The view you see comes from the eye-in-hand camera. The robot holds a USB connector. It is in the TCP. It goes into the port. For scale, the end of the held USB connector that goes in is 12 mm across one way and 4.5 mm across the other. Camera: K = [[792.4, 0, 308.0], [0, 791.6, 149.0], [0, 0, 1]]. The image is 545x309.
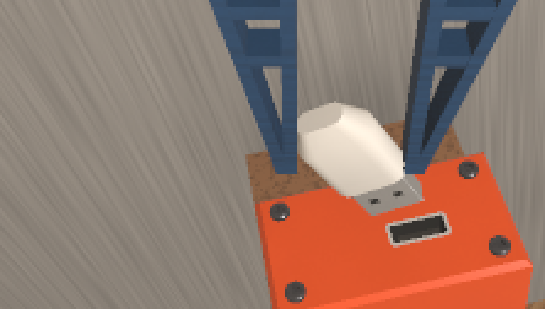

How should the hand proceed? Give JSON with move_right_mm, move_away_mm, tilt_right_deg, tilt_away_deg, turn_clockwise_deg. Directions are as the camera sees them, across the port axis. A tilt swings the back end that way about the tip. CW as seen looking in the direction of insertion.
{"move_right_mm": 4.4, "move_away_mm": 0.3, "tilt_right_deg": 22, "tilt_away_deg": 8, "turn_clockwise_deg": -10}
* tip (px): [396, 200]
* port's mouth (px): [418, 229]
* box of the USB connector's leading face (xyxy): [369, 182, 423, 216]
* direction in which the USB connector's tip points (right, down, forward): [0.49, 0.48, 0.73]
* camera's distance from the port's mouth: 17.9 cm
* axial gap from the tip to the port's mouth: 11.7 mm
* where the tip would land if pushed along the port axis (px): [398, 231]
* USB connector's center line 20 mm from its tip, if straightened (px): [391, 138]
